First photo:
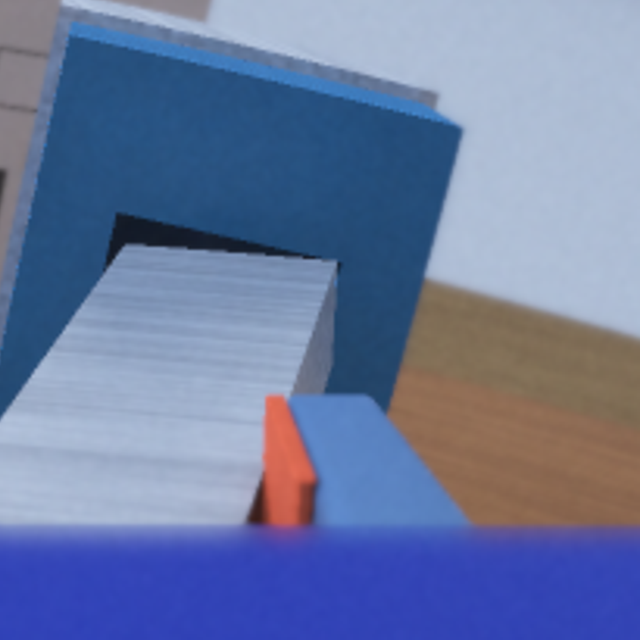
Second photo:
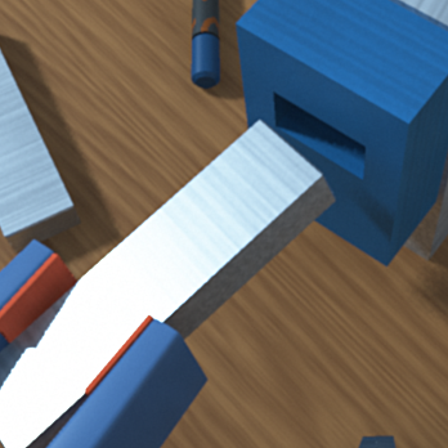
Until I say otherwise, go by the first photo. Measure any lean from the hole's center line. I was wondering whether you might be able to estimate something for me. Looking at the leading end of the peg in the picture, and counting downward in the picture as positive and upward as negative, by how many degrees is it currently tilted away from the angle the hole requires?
-8°
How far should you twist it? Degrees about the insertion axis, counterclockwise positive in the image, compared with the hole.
-12
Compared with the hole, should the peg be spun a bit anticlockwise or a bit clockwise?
clockwise
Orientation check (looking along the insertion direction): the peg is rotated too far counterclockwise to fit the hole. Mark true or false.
True
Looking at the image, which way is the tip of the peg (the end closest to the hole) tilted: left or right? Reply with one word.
right
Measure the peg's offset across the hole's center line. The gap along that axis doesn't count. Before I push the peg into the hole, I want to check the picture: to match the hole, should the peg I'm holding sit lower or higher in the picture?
lower
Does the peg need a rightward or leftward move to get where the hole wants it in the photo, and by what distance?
Leftward, 1 mm
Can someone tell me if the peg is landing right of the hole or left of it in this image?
It's landing right of it.
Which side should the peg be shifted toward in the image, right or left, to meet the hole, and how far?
Left, 1 mm
